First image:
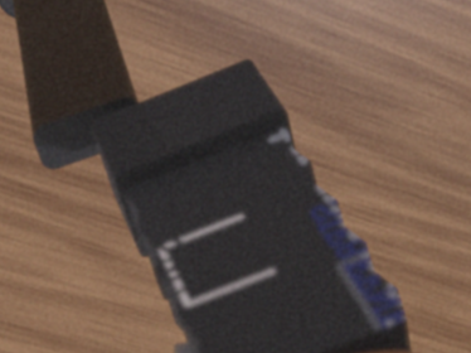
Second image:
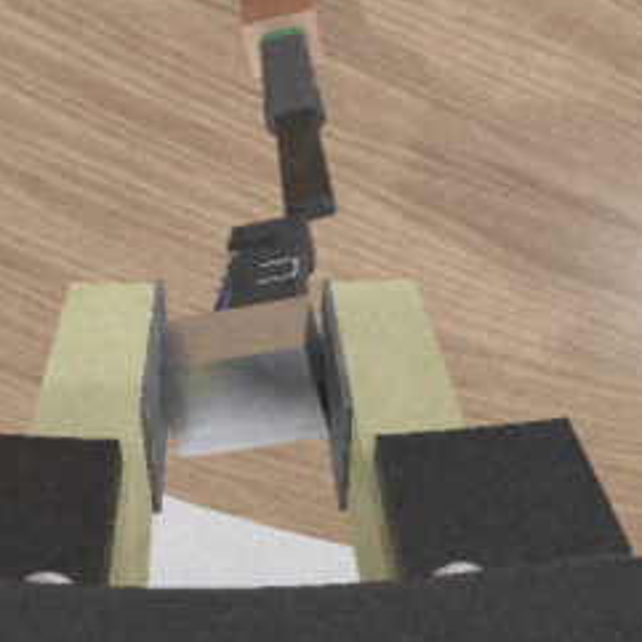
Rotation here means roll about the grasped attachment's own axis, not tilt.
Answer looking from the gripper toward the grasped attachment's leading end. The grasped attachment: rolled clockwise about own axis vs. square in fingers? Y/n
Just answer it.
No

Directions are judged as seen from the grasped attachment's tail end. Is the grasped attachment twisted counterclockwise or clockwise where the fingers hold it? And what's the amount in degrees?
14° counterclockwise

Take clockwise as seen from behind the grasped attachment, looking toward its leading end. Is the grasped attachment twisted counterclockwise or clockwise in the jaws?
Counterclockwise
